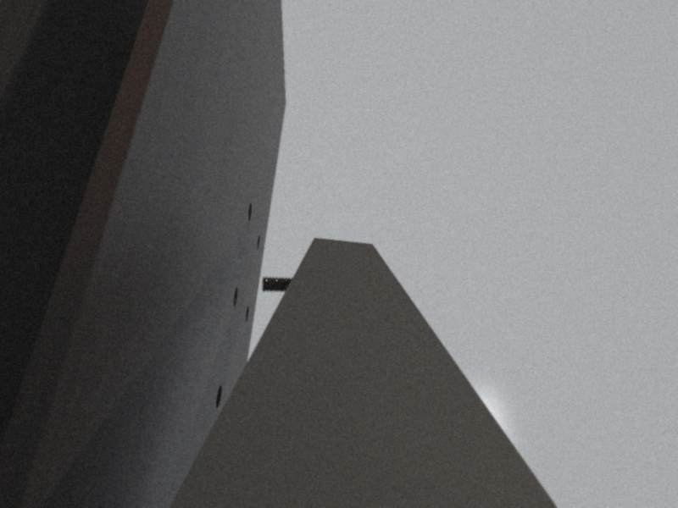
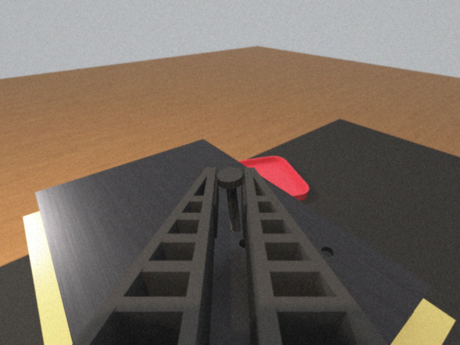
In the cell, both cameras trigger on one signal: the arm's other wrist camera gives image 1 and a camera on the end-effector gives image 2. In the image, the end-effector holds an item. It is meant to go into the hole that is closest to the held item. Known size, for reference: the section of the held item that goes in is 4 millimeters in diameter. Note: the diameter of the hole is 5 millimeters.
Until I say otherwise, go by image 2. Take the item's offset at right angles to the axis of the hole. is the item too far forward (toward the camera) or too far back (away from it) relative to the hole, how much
too far back, 1.2 mm
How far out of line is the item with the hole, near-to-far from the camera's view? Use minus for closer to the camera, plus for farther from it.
+1.2 mm
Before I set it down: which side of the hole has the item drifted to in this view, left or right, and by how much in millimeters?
Left, 3.9 millimeters
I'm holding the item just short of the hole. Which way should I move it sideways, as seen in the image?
Right.
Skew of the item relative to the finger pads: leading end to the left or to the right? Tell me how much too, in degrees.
right, 5°
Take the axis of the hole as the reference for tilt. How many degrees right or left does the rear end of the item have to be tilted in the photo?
5° right.
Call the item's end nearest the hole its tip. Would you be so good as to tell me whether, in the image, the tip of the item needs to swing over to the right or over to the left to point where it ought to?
It needs to swing 5° over to the left.
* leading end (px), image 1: (263, 284)
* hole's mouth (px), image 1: (235, 297)
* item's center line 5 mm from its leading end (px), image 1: (283, 284)
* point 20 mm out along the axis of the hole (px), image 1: (314, 304)
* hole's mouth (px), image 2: (245, 243)
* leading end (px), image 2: (235, 229)
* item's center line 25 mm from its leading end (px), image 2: (230, 179)
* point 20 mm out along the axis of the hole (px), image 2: (246, 206)
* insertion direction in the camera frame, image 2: [0.00, 0.84, 0.55]
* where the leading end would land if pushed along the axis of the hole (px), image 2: (235, 240)
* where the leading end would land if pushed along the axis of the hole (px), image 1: (236, 281)
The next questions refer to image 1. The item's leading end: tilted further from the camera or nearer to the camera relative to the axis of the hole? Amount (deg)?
further, 3°
